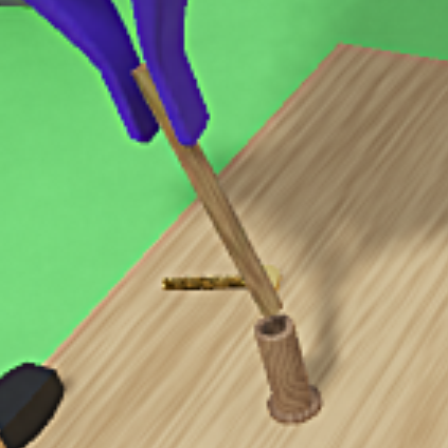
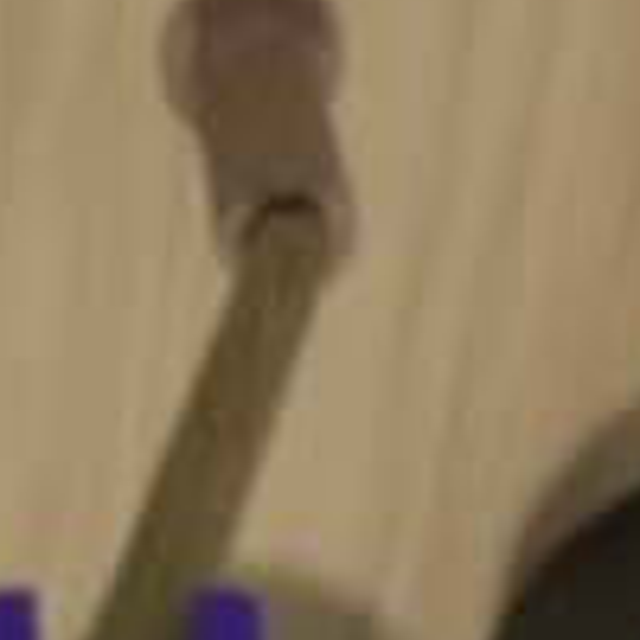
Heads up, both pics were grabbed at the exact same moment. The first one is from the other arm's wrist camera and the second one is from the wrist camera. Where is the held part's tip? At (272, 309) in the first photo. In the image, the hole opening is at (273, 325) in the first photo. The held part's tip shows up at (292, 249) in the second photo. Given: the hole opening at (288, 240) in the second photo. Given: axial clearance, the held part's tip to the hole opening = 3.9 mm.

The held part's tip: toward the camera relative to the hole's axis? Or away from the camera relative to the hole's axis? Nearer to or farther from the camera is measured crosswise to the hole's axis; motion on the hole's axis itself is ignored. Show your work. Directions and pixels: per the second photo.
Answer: The second photo: leading end at (292, 249), hole at (288, 240)
The first photo: leading end at (272, 309), hole at (273, 325)
Let g be the gap along the axis, d the offset away from the second photo's camera, and s the offset to the right in the second photo
s ≈ 0.2 mm
In the second photo it looks 0.6 mm out along the axis: 0.51 g + 0.86 d = 0.6
In the first photo it looks 3.8 mm out along the axis: 0.76 g - 0.6 d - 0.23 s = 3.8
Solving: g = 3.8 mm, d = -1.6 mm
So: Toward
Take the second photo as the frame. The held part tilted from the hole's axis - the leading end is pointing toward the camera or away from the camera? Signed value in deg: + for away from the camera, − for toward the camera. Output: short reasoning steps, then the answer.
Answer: Leading end at (292, 249)
30 mm back along its center line: (204, 480)
If it were straight, that would be at (346, 512)
The difference has a component of 47.0 px toward the camera
At about 14.19 px/mm, that's 47.0 / 14.19 = 3.3 mm
Its tail end leans asin(3.3 / 30) = 6° that way, so its leading end points away from the camera
So: 6
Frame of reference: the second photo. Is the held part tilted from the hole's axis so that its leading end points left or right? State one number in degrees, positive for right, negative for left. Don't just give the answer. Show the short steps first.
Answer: Leading end at (292, 249)
30 mm back along its center line: (204, 480)
If it were straight, that would be at (346, 512)
The difference has a component of 132.6 px left
At about 17.45 px/mm, that's 132.6 / 17.45 = 7.6 mm
Its tail end leans asin(7.6 / 30) = 15° that way, so its leading end points right
So: 15
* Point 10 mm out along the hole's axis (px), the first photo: (264, 293)
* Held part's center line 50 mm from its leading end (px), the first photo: (170, 118)
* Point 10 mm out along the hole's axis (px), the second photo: (303, 317)
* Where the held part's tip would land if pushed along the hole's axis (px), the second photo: (287, 220)
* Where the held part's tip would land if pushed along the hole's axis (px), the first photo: (275, 321)
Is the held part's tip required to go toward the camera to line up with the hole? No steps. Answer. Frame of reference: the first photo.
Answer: Yes
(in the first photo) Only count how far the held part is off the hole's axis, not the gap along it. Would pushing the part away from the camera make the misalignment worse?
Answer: Yes
